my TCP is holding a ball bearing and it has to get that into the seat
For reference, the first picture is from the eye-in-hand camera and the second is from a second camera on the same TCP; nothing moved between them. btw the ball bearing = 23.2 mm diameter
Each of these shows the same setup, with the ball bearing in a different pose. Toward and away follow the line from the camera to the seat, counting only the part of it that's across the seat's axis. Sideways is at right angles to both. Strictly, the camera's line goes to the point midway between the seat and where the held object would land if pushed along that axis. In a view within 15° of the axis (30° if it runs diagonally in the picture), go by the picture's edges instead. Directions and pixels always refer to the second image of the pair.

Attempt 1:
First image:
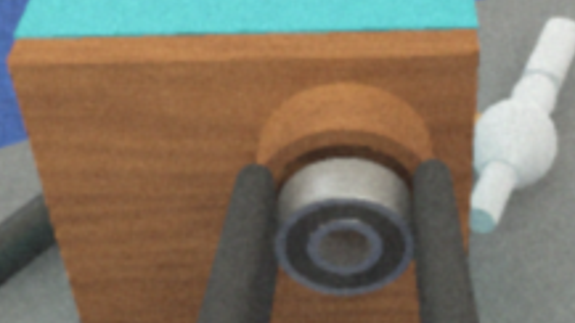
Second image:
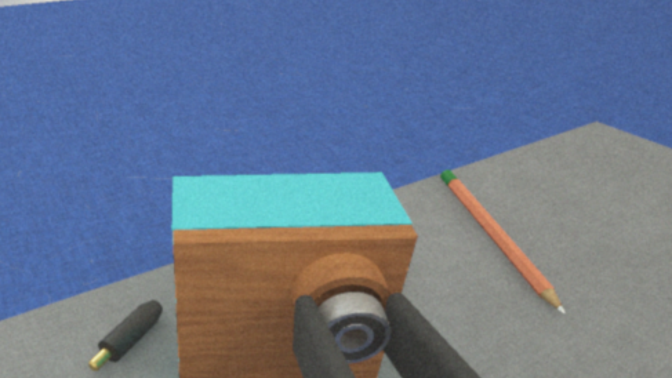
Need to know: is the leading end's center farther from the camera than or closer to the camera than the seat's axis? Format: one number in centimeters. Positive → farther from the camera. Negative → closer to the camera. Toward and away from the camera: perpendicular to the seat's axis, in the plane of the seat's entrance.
0.00
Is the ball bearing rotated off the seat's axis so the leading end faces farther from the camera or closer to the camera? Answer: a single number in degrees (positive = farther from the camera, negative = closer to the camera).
0.0
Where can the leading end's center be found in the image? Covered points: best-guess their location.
x=347, y=319
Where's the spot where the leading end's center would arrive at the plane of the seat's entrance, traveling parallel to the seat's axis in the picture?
x=345, y=313
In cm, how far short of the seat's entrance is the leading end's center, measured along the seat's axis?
0.26 cm

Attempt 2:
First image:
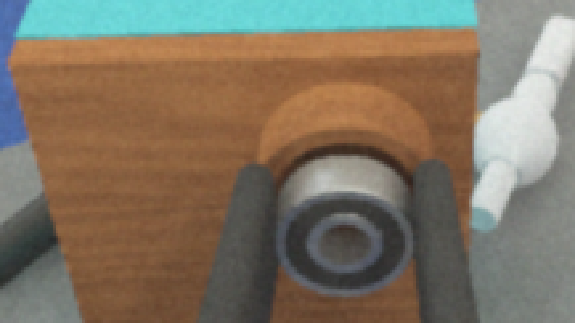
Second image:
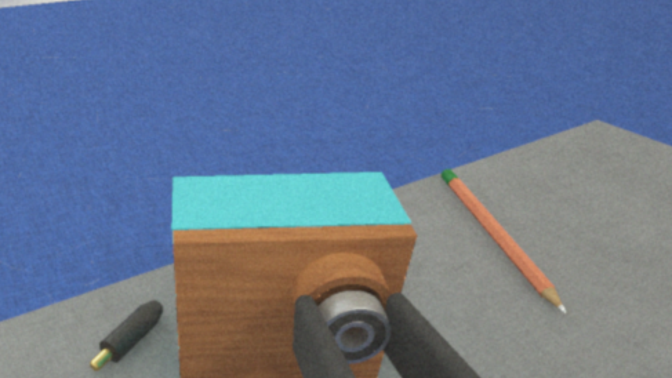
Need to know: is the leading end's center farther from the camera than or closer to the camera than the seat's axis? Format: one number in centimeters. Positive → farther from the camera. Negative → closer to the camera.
-0.01
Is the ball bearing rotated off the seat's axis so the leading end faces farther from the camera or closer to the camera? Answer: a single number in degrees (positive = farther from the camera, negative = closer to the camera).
3.8
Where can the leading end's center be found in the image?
x=347, y=319
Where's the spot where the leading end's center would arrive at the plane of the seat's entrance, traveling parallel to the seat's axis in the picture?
x=345, y=313
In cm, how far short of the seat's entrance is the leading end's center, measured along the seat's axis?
0.30 cm
